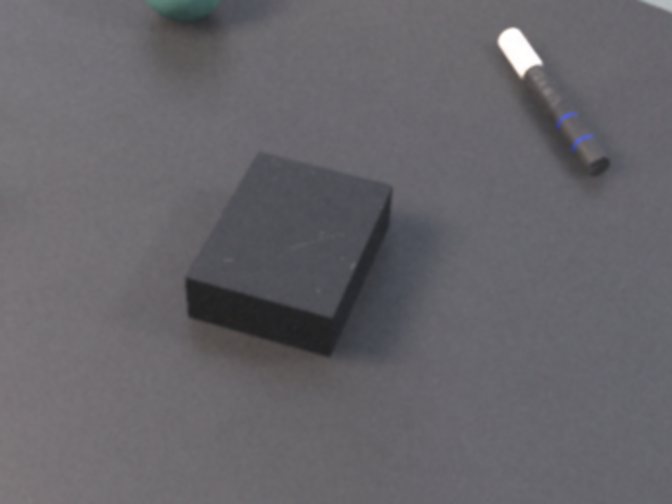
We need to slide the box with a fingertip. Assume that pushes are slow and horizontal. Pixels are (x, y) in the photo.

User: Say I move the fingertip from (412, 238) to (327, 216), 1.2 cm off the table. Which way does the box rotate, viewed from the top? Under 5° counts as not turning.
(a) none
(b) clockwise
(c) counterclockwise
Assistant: c
